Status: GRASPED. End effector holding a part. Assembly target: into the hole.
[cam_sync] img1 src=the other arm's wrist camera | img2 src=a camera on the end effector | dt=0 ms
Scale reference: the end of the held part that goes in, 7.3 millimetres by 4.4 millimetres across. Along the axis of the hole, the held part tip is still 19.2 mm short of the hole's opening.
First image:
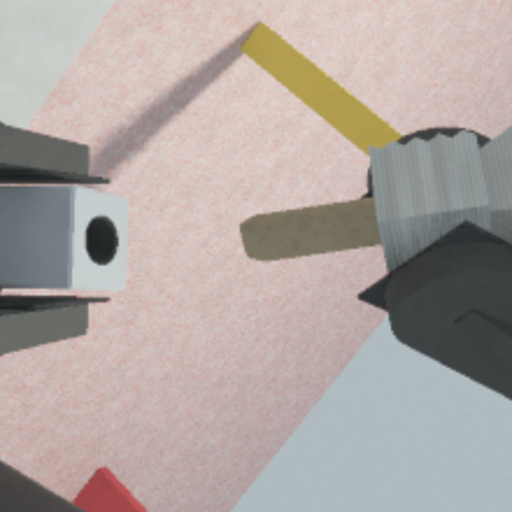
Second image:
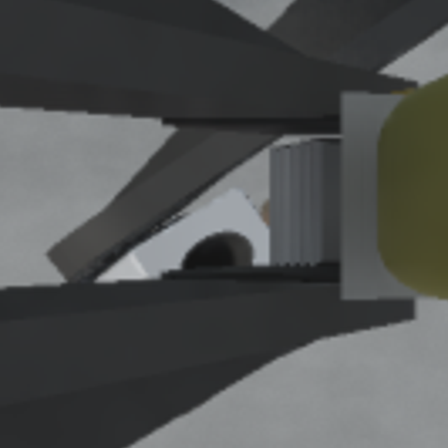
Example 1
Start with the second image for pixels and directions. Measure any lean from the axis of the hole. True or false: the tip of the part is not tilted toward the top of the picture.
False
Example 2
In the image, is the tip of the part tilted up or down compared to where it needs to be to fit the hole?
up
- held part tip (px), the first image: [245, 240]
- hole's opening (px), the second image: [217, 262]
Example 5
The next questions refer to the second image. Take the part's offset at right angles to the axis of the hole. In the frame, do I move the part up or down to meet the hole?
down
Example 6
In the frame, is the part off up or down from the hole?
up
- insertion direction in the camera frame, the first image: [-0.97, -0.01, 0.23]
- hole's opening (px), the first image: [102, 240]
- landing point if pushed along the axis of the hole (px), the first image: [95, 239]
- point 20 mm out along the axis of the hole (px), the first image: [256, 241]
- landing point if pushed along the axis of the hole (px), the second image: [229, 254]
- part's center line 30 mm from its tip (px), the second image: [404, 201]
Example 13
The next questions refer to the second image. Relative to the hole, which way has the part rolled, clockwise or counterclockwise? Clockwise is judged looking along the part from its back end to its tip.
clockwise
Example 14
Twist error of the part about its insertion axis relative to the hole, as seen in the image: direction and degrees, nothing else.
clockwise 32°
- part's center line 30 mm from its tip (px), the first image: [499, 203]
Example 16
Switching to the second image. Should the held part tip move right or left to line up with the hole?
left
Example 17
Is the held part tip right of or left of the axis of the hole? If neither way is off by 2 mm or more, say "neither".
neither
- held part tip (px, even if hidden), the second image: [290, 212]
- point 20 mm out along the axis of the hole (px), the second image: [280, 219]
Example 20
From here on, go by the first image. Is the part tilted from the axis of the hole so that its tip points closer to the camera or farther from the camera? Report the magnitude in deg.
closer, 9°
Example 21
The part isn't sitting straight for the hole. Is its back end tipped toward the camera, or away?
Away
